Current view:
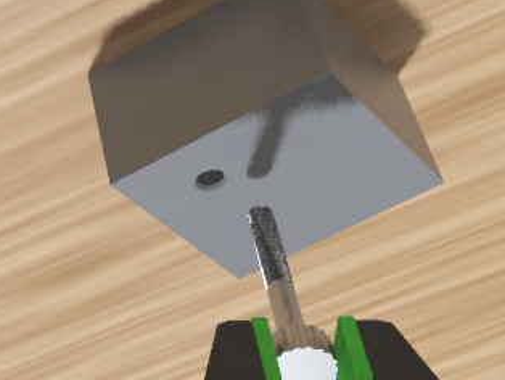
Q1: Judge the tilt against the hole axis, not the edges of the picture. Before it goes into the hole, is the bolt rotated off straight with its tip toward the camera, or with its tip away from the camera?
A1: It's rotated with its tip away from the camera.
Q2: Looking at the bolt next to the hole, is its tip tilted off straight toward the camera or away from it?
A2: Its tip is tilted off away from the camera.
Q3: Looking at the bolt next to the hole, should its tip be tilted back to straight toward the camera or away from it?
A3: Its tip should be tilted back toward the camera.
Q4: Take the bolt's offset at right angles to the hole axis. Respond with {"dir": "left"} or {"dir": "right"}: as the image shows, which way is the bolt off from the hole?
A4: {"dir": "right"}
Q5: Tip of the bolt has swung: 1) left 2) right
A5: 2
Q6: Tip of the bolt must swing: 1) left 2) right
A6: 1
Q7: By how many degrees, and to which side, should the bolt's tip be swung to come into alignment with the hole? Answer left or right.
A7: 2 degrees, left
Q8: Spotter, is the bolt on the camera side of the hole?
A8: No
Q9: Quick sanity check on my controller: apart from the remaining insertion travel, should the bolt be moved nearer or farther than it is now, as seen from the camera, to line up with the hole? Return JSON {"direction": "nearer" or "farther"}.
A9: {"direction": "nearer"}
